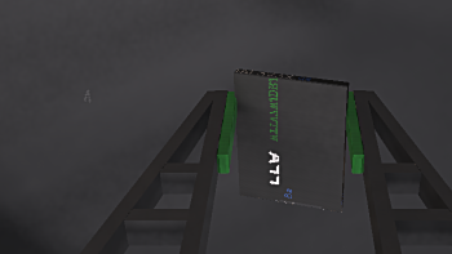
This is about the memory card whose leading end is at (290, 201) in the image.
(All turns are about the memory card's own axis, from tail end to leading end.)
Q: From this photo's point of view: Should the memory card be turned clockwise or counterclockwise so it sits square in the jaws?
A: counterclockwise
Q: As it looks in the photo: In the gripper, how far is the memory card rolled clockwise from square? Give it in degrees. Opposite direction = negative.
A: 15
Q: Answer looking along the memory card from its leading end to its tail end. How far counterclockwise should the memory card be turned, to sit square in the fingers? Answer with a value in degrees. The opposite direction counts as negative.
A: -15
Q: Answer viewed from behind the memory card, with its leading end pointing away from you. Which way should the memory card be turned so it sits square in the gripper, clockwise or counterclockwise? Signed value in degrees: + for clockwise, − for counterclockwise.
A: -15
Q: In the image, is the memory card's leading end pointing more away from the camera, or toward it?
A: away
